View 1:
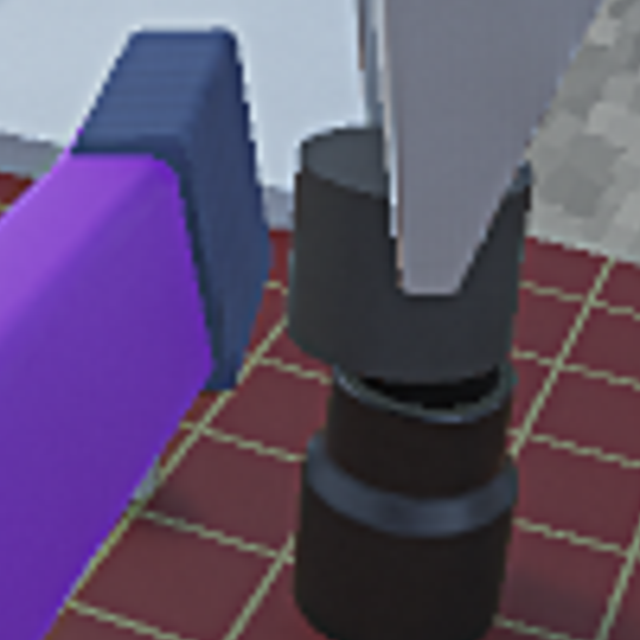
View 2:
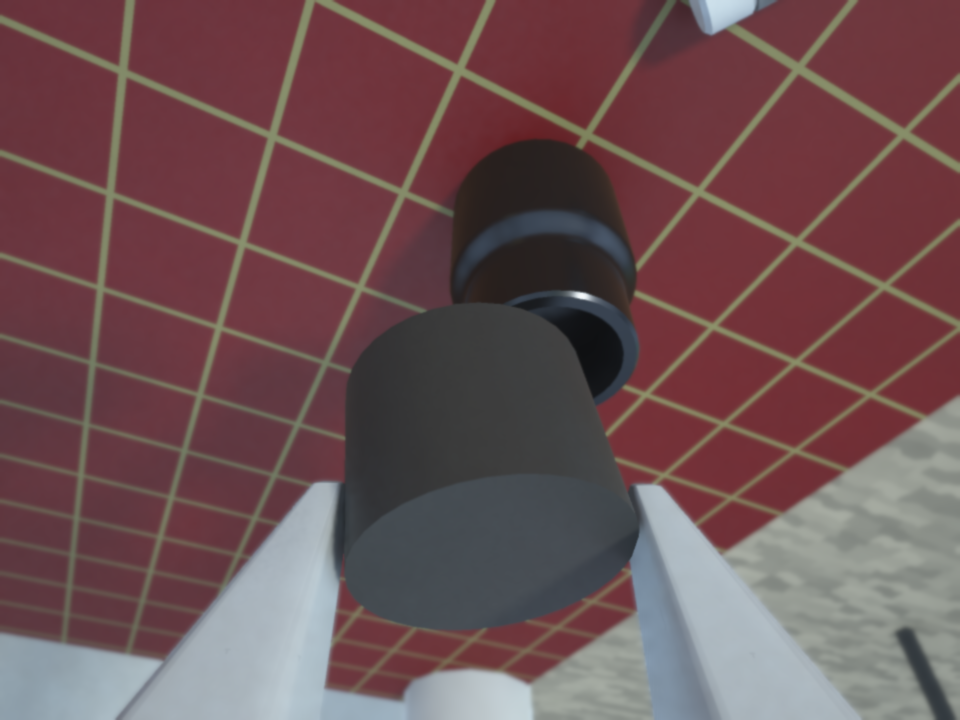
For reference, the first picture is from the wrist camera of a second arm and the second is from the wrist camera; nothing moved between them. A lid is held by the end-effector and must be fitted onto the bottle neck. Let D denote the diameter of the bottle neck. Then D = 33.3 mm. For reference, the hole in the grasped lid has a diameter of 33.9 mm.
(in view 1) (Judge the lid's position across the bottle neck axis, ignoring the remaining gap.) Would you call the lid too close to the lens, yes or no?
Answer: Yes
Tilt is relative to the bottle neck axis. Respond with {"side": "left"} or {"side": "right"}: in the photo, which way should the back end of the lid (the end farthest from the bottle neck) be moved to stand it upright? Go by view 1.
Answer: {"side": "right"}
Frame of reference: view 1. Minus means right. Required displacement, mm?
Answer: -5.2 mm
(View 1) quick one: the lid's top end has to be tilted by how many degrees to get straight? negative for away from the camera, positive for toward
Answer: +8°
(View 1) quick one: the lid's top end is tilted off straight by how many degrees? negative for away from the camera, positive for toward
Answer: -8°
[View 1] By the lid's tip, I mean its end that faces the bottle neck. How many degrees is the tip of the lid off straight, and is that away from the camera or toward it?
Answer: 8°, toward the camera
